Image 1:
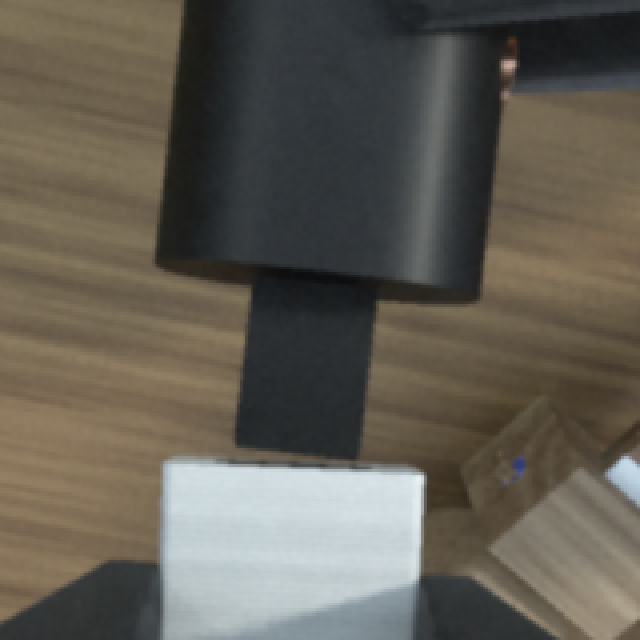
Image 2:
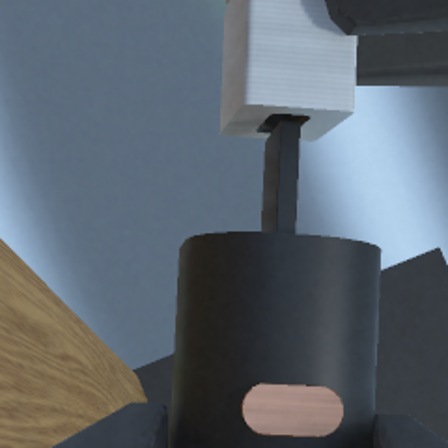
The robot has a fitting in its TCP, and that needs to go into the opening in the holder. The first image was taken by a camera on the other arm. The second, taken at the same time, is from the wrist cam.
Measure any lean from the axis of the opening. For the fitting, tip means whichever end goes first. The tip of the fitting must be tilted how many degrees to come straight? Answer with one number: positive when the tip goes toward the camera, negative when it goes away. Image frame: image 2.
+4°

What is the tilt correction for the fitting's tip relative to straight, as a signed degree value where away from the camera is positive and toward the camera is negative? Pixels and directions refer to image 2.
-4°

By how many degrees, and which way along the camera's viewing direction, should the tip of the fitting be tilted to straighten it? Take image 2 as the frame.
4° toward the camera
